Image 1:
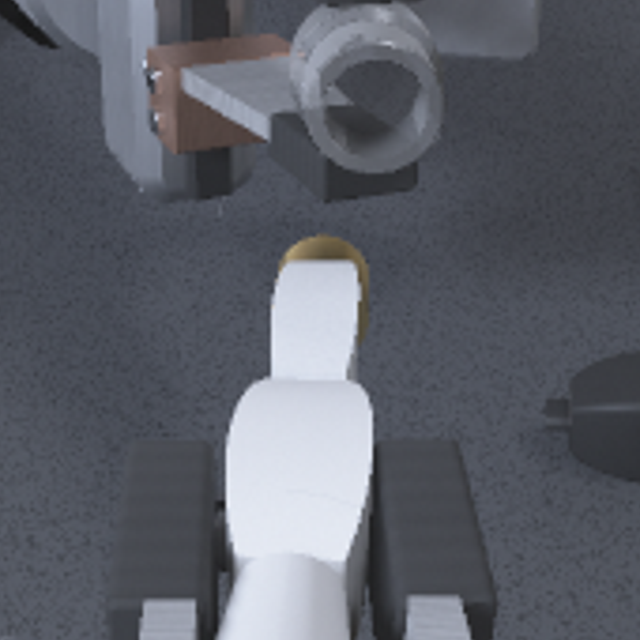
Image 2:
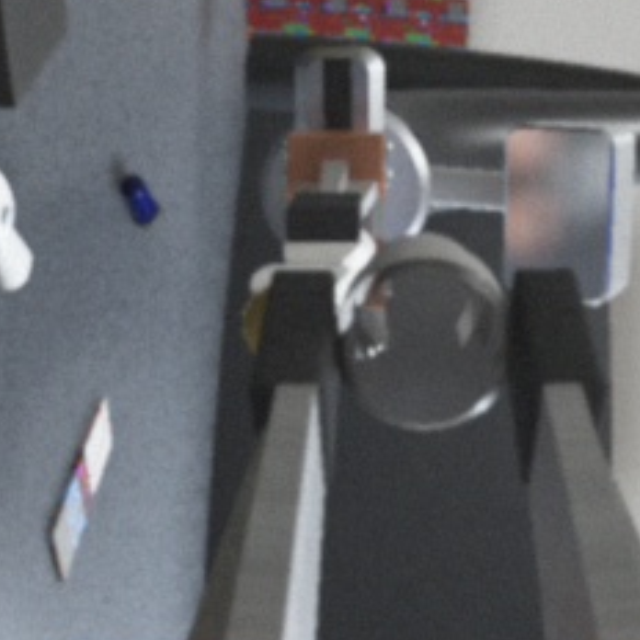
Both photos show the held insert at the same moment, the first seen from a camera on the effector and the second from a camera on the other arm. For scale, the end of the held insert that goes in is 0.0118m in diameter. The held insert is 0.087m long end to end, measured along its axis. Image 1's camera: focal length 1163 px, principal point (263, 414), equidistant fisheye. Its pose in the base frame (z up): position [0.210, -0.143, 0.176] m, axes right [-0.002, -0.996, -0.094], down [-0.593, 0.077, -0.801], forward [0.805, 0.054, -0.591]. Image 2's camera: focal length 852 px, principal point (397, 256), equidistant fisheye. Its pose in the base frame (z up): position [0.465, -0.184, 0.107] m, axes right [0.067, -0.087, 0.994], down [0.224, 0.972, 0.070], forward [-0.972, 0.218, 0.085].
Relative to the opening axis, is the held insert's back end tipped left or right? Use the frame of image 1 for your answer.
left
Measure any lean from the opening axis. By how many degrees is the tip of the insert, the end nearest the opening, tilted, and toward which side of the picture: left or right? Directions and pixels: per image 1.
4.1° to the right
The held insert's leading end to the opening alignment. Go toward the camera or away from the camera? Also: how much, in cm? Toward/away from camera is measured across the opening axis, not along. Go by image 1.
toward, 2.0 cm
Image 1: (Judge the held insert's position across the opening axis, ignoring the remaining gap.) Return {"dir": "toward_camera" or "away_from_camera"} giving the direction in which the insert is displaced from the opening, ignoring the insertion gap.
{"dir": "away_from_camera"}
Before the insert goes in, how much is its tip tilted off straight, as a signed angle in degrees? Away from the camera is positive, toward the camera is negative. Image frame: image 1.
+3.4°
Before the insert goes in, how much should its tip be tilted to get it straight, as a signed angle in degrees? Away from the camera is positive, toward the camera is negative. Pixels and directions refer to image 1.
-3.4°
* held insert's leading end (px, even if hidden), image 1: (323, 276)
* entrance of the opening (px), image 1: (375, 109)
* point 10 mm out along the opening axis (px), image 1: (382, 134)
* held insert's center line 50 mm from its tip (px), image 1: (302, 488)
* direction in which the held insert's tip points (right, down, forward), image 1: [0.09, -0.50, 0.86]
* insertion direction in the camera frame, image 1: [0.00, -0.54, 0.84]
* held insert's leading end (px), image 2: (279, 327)
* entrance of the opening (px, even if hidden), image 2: (420, 295)
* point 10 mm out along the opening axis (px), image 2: (418, 278)
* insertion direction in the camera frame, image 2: [0.00, 0.22, -0.98]
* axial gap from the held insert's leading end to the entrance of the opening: 0.6 cm
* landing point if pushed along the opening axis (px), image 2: (274, 338)
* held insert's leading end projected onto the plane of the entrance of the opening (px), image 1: (322, 258)
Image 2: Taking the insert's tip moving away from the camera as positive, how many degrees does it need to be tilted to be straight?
4.0°
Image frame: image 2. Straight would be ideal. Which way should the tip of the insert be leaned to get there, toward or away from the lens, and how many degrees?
Away from the lens, 4.0°
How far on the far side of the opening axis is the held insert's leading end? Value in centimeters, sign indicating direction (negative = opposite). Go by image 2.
1.1
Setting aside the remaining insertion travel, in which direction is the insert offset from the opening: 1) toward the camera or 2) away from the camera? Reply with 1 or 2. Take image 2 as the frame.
2
